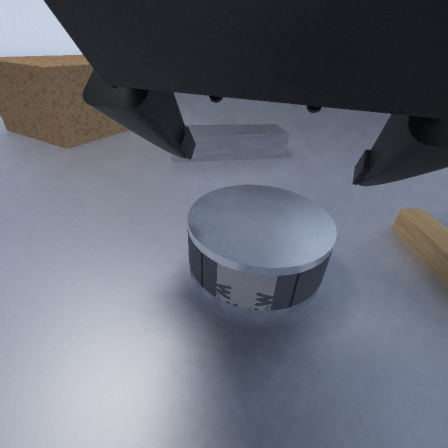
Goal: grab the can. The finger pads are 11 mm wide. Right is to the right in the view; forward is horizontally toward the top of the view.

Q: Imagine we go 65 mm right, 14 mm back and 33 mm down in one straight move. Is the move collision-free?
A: No.
